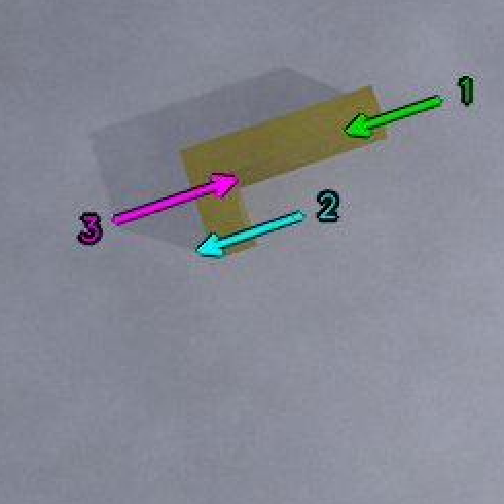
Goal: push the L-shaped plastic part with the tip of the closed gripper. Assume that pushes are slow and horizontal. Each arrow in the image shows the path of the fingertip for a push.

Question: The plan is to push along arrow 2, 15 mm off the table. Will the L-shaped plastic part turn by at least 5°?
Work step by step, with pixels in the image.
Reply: The push goes from [300, 216] to [201, 250].
In the image, it goes mostly left.
The center of mass is at [271, 161].
The push's line passes below the center of mass.
Pushing left, below the center of mass, turns it clockwise.
Answer: Yes
